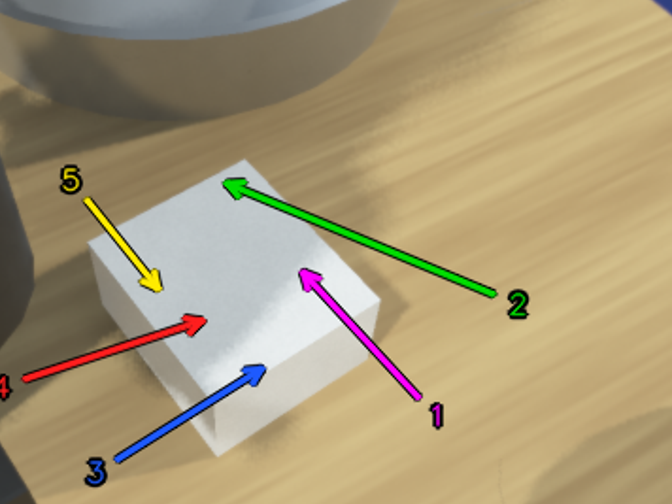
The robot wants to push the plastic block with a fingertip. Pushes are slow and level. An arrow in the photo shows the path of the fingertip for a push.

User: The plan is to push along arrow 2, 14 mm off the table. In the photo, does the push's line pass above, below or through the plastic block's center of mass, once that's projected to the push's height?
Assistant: Above it

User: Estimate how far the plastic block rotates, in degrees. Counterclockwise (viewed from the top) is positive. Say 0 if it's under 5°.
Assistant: 13
